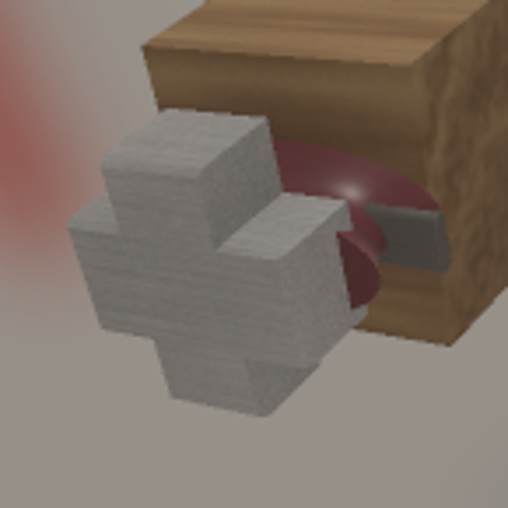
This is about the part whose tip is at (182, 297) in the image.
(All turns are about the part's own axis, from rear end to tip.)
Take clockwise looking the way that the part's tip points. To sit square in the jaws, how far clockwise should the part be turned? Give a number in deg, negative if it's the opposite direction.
-20
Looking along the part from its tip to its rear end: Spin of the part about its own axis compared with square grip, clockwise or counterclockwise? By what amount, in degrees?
20° counterclockwise
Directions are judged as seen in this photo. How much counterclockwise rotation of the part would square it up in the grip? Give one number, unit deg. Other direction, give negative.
-20
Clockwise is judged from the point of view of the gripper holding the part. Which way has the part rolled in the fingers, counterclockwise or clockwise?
clockwise
